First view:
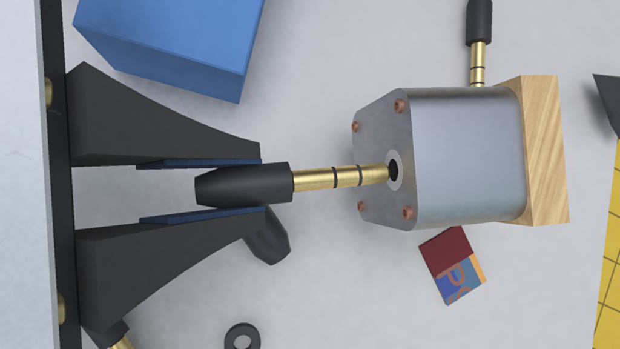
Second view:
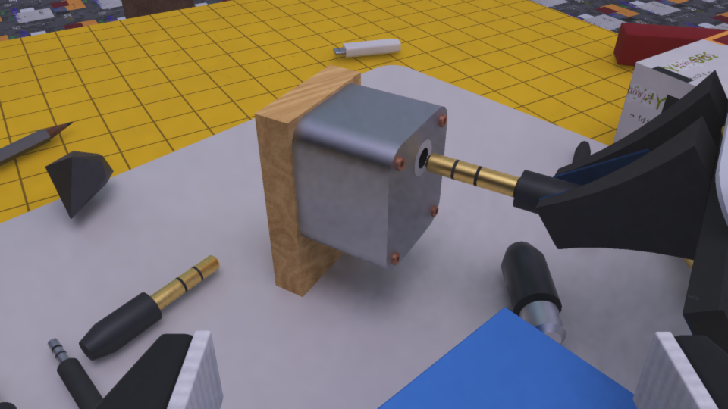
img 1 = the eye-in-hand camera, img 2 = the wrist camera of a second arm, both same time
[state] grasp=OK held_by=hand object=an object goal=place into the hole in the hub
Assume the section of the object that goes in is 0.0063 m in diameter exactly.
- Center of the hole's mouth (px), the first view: (393, 170)
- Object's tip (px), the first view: (386, 172)
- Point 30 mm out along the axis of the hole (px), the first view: (295, 176)
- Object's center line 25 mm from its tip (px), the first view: (306, 180)
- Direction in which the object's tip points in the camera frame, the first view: [0.97, -0.09, 0.21]
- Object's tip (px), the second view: (428, 161)
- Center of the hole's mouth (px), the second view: (423, 158)
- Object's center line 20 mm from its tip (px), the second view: (488, 179)
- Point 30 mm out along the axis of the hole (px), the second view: (513, 185)
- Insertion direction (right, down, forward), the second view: [-0.86, -0.30, 0.41]
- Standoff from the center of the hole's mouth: 1.6 mm
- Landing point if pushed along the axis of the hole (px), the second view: (423, 160)
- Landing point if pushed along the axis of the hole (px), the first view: (391, 172)

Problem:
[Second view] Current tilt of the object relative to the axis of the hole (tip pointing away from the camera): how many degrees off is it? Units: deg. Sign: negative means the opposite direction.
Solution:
-1

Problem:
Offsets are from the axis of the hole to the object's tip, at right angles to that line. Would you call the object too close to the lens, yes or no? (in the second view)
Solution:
No

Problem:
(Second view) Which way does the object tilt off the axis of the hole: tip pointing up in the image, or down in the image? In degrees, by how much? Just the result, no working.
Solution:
0°

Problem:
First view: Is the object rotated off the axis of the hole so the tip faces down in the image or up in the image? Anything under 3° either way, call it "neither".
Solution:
neither
